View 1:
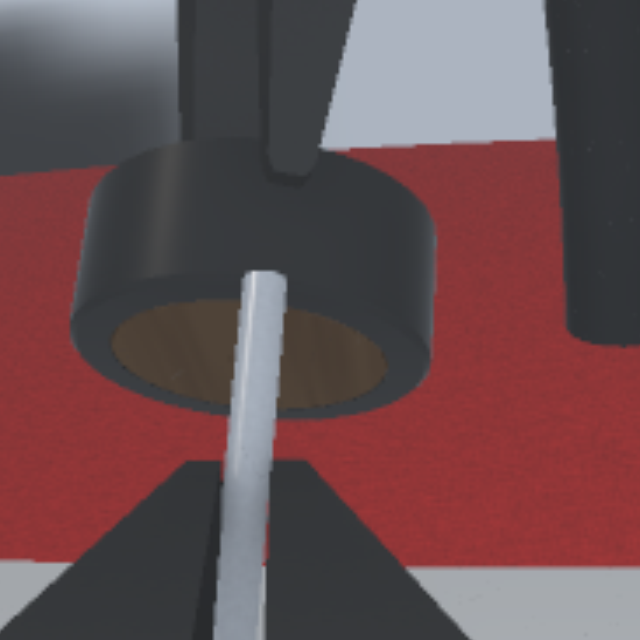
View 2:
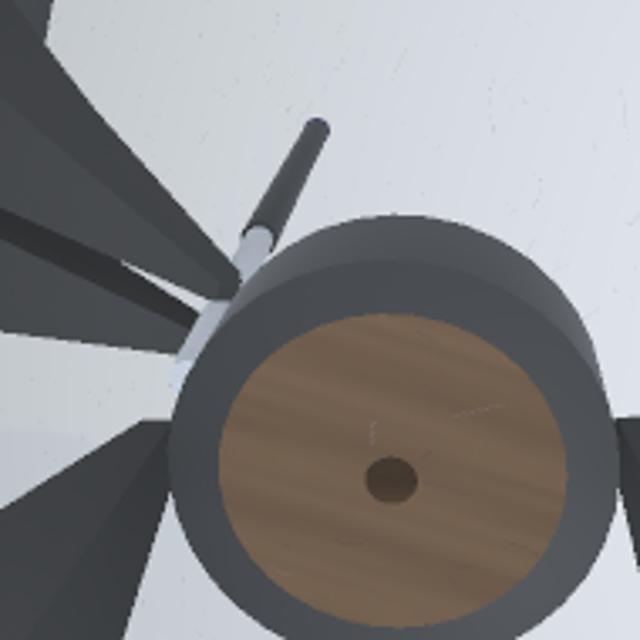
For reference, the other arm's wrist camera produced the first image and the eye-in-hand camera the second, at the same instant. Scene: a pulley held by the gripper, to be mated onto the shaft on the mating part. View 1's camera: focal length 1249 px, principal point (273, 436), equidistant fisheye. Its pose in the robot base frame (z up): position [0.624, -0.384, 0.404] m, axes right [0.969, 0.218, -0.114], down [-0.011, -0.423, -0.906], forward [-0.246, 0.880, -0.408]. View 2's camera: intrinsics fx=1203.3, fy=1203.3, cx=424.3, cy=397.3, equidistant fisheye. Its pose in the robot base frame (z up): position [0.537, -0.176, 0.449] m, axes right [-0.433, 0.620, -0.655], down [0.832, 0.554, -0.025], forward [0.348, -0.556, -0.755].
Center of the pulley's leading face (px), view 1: (248, 360)
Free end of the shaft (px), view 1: (265, 280)
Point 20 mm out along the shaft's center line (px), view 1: (280, 119)
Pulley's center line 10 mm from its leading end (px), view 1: (256, 285)
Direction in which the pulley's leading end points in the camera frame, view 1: [-0.09, 0.94, -0.32]
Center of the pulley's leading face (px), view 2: (402, 408)
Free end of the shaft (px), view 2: (187, 379)
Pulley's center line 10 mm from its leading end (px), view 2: (396, 447)
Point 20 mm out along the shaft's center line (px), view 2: (148, 456)
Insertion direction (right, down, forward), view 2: [0.01, -0.38, 0.92]
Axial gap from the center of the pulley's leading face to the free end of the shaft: 1.6 mm
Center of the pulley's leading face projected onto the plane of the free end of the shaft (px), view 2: (402, 403)
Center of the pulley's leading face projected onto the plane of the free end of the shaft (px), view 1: (247, 373)
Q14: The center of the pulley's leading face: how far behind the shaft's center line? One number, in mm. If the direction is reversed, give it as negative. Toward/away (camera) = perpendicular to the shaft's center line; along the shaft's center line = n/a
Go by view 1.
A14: 23.9
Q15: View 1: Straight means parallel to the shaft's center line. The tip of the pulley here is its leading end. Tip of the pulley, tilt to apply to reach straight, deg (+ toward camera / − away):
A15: 2°
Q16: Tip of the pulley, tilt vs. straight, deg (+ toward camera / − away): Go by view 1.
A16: -2°
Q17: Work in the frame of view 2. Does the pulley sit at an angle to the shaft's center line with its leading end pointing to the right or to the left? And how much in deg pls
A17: 2° right
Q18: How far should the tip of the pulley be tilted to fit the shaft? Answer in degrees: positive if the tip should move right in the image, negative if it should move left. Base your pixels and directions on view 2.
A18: -2°
